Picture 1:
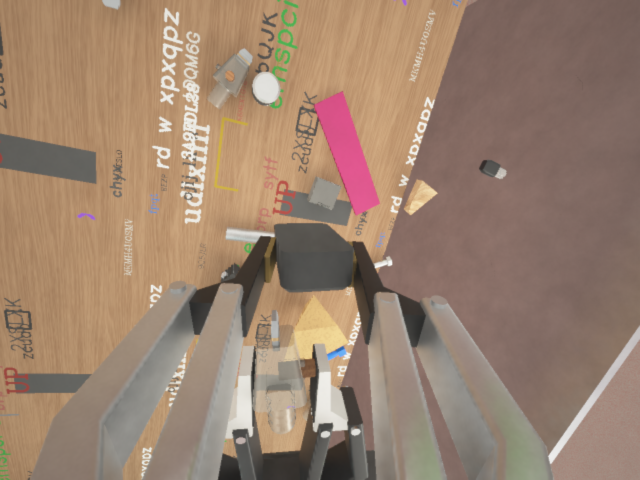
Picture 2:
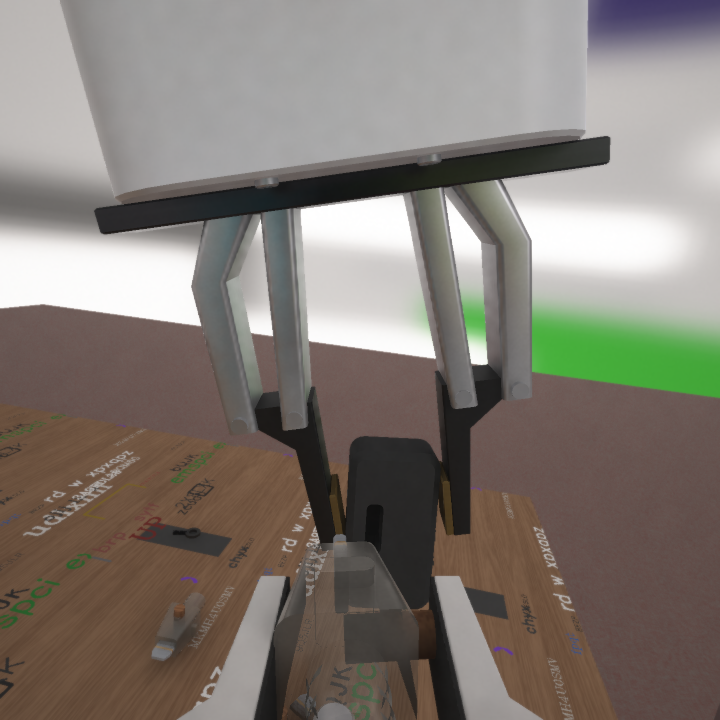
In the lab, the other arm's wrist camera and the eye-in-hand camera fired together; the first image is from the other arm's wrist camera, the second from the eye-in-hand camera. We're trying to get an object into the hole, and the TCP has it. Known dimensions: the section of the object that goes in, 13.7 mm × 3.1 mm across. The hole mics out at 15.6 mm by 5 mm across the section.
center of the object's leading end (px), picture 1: [274, 315]
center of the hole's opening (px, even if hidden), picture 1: [296, 271]
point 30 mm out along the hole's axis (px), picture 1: [295, 331]
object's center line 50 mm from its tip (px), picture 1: [281, 406]
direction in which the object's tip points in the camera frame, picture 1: [-0.03, -0.96, -0.29]
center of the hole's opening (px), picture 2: [373, 529]
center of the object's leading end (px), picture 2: [339, 551]
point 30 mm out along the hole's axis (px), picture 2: [380, 595]
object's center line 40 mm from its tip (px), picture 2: [347, 685]
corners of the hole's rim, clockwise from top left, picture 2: [367, 504], [383, 504], [380, 554], [363, 553]
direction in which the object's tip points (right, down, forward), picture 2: [-0.08, -0.14, 0.99]
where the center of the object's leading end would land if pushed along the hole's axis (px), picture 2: [340, 516]
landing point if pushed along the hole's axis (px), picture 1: [273, 275]

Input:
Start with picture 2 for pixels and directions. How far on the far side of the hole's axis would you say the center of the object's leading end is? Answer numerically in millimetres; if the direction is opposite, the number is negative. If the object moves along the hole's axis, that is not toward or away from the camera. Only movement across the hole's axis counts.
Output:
-4.5

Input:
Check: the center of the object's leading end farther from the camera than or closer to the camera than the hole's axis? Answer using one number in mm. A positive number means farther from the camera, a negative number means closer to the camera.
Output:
-4.5

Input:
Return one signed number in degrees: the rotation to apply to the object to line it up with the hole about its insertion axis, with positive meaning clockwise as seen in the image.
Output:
3.4

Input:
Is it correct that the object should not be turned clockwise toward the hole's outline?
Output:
No

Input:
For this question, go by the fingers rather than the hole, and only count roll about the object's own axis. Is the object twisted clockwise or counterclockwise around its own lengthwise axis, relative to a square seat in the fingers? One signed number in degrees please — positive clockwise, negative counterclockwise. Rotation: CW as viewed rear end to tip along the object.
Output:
0.0

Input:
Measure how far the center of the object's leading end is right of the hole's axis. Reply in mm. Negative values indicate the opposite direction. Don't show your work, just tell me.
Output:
-9.6

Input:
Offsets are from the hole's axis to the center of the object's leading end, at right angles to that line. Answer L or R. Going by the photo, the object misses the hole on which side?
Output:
L

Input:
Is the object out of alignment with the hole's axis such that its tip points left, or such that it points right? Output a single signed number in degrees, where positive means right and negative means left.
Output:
-3.2

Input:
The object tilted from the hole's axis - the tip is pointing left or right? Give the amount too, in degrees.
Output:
left, 3.2 deg

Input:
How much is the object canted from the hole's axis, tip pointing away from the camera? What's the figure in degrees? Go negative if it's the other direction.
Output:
-0.2

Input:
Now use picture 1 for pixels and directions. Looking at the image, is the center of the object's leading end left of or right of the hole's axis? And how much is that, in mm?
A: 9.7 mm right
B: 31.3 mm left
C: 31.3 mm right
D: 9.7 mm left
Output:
D

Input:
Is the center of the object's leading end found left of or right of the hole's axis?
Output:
left
